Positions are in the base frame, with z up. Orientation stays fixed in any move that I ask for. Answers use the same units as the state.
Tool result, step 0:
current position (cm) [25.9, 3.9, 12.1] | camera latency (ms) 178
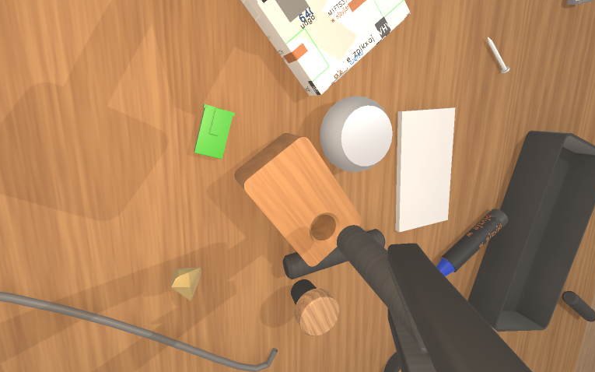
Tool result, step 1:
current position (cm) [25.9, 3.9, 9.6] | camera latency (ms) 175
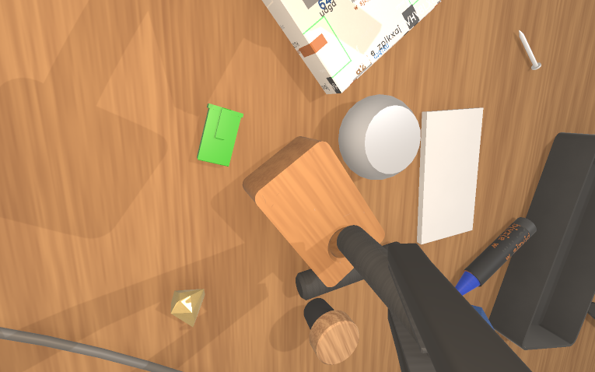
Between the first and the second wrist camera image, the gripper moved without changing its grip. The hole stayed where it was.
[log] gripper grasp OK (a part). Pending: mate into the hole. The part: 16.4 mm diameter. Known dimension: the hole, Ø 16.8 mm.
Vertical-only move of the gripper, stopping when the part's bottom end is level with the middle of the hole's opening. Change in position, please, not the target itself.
[0.0, 0.0, -0.2]

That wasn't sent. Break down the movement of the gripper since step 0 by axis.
[0.0, 0.0, -2.5]

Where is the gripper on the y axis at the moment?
3.9

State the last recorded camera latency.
175 ms
